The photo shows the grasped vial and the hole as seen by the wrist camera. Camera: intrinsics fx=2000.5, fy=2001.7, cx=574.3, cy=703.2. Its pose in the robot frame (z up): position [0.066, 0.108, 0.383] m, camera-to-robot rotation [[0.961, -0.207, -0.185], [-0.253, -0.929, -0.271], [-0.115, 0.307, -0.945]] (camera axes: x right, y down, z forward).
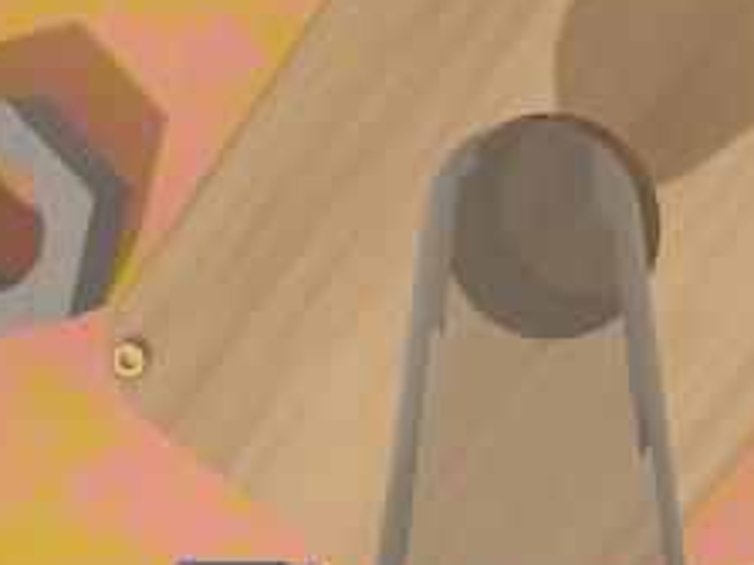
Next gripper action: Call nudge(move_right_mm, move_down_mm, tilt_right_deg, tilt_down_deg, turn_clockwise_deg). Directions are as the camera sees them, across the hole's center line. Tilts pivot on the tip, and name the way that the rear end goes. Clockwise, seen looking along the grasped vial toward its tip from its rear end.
nudge(-1.1, 2.5, -7, -15, 0)

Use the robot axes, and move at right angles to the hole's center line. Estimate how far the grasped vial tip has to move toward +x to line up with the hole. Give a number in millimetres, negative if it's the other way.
-1.7

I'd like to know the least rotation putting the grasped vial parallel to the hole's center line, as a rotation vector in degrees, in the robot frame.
[-17, -3, 0]

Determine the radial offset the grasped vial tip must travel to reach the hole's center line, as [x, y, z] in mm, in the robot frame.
[-1.7, -2.1, 0.0]

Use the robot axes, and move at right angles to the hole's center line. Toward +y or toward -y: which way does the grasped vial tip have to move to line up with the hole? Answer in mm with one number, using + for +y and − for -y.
-2.1

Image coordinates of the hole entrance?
[549, 228]

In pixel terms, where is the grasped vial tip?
[531, 224]

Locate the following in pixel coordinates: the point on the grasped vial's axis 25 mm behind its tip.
[531, 309]

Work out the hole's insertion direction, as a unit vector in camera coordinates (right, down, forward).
[0.12, -0.31, 0.94]

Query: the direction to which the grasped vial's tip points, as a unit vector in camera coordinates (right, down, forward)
[-0.02, -0.55, 0.83]

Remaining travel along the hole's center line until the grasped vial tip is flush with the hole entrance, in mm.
Hard to tell when looking along the axis: about 17 to 44 mm. A side view would settle it.

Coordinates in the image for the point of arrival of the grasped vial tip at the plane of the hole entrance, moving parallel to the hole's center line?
[558, 208]
